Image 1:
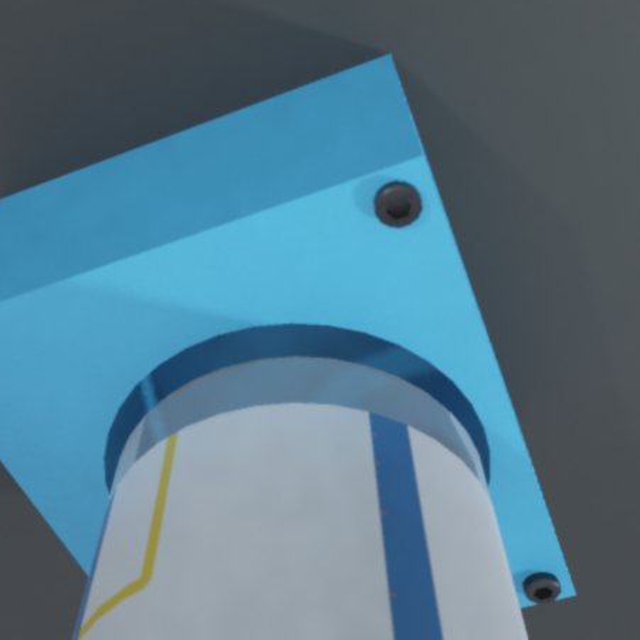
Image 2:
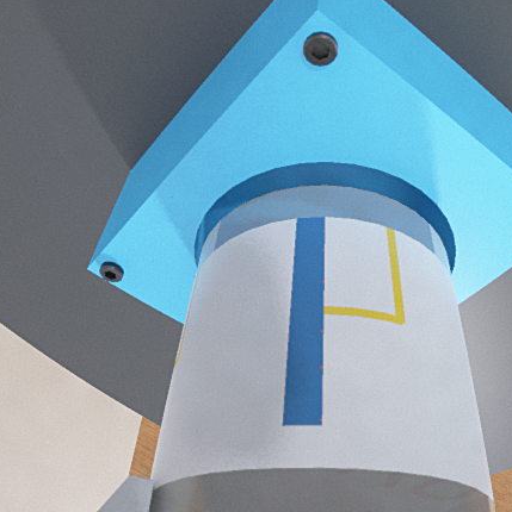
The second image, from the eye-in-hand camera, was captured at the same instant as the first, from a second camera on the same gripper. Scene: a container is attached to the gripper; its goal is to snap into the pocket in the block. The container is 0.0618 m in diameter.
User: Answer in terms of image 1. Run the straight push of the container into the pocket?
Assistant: Yes. It's lined up and straight, so guide it straight in.
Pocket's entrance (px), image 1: (296, 480)
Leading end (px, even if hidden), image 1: (299, 493)
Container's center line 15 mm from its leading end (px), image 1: (299, 569)
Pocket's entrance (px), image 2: (324, 266)
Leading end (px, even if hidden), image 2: (323, 275)
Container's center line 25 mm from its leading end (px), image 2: (322, 357)
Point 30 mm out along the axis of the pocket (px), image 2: (323, 364)
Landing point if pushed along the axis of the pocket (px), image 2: (323, 268)
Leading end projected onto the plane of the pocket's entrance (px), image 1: (299, 482)
